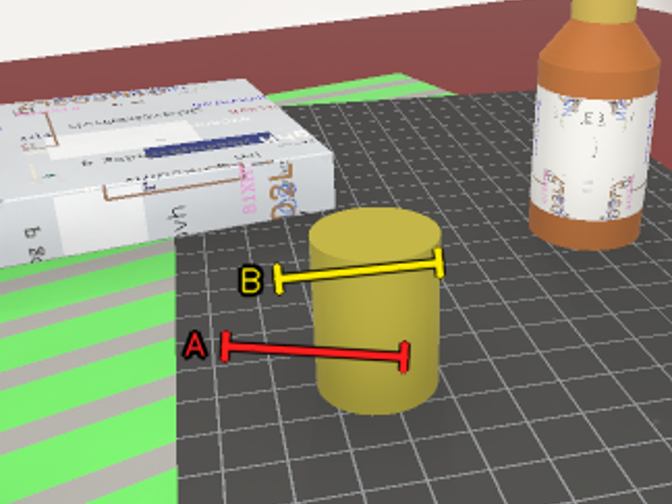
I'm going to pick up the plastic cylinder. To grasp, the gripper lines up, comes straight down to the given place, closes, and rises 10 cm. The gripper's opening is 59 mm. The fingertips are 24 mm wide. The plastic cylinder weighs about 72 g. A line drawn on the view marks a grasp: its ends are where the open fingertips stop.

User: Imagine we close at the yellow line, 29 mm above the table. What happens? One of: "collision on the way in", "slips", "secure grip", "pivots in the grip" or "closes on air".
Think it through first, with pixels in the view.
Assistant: Open fingertips: [278, 279] and [439, 262]
Way in: clear.
The fingers overlap it by 27 mm from their tips.
They meet a corner or a slope.
That's too steep for friction to hold.
Answer: slips
